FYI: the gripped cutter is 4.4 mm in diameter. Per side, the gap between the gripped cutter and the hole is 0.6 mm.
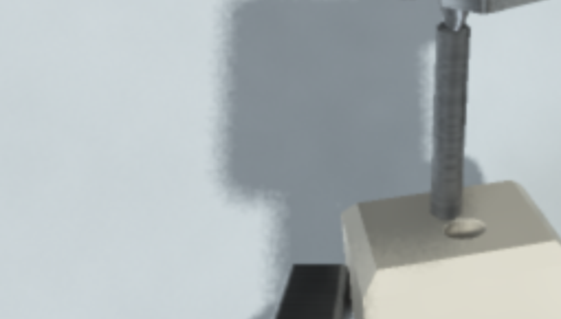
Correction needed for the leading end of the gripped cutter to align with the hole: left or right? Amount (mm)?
2.5 mm right
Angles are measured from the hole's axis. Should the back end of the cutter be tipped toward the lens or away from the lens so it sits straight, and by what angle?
Away from the lens, 5.4°
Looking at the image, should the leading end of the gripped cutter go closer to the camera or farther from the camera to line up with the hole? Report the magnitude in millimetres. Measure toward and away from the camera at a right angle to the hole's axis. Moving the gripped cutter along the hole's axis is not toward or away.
4.2 mm closer
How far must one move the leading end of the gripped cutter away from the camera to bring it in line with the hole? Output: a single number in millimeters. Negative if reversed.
-4.2
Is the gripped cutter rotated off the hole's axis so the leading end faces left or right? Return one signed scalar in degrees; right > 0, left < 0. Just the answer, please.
-5.3
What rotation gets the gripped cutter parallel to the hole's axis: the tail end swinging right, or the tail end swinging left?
left
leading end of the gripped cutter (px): [445, 213]
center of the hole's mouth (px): [464, 228]
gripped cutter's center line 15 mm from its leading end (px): [449, 117]
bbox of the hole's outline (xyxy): [444, 219, 484, 238]
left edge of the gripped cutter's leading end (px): [433, 213]
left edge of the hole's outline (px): [444, 229]
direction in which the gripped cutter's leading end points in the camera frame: [-0.04, 0.93, 0.38]
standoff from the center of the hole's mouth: 0.4 mm
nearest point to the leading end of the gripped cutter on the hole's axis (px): [464, 226]
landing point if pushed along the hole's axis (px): [445, 215]
